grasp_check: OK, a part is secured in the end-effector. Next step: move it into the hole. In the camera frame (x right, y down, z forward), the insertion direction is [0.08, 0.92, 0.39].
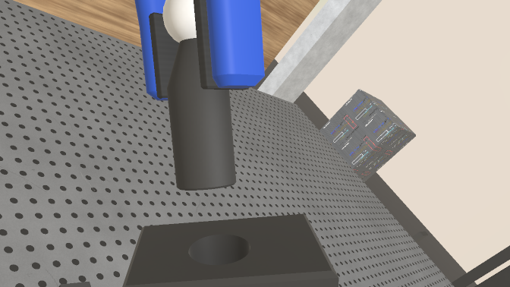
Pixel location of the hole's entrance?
[219, 248]

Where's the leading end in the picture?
[206, 186]

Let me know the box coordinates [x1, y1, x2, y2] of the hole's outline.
[188, 234, 250, 265]

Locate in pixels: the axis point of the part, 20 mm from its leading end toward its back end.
[199, 104]

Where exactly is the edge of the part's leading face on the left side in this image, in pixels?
[178, 188]

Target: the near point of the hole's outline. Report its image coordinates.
[221, 264]

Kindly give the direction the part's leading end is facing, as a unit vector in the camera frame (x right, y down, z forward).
[0.09, 0.98, 0.16]

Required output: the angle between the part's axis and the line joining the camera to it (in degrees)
83

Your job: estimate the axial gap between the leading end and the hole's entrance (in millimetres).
19

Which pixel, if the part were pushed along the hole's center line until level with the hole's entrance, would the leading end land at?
[212, 252]

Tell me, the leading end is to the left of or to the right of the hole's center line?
Left

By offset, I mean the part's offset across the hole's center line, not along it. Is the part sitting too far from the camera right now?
No

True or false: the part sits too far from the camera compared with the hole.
False

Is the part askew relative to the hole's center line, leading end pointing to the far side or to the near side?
Near side

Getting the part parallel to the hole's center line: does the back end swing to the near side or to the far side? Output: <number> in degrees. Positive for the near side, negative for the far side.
14

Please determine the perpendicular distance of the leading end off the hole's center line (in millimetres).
3
